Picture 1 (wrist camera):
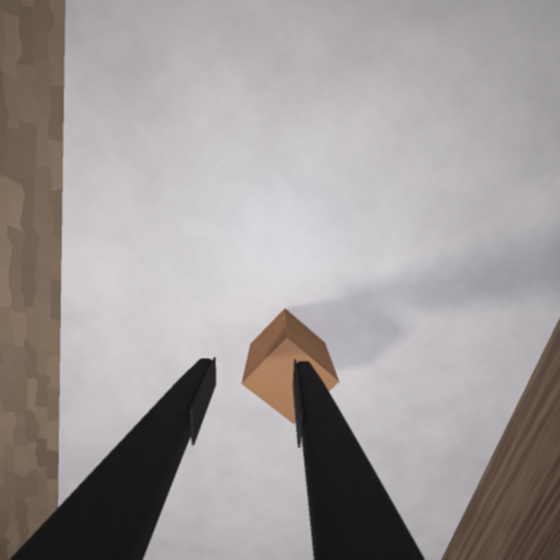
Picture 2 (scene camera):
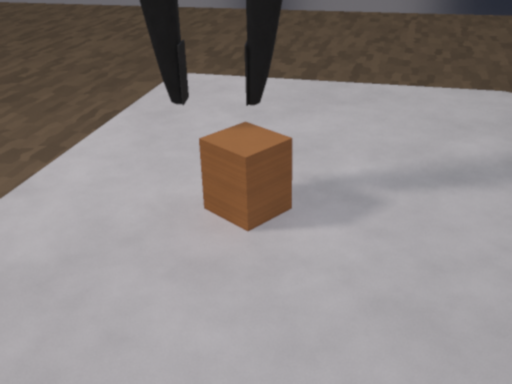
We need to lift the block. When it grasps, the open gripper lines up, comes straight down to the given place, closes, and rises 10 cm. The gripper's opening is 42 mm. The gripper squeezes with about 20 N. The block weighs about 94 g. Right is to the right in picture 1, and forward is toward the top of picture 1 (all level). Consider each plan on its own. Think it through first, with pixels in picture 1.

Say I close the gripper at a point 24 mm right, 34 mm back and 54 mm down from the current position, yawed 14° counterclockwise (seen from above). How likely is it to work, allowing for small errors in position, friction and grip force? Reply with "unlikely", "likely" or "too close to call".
Open fingertips: (266, 375) and (319, 365)
Their height above the table: 18 mm
Way in: a finger hits the block at (326, 385).
Answer: unlikely

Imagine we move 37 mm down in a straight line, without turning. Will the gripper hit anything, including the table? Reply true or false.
Path of the gripper's tip: (254, 371) to (259, 340)
Height above the table: 72 mm to 35 mm
After 19 mm, a finger hits the block at (292, 342).
Answer: true

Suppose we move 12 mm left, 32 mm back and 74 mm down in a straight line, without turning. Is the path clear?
Path of the gripper's tip: (254, 371) to (248, 355)
Height above the table: 72 mm to -2 mm
After 21 mm, a finger hits the block at (287, 355).
Answer: No.

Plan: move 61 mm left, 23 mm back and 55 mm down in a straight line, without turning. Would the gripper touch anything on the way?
Path of the gripper's tip: (254, 371) to (182, 356)
Height above the table: 72 mm to 17 mm
After 30 mm, a finger hits the block at (257, 378).
Answer: Yes.
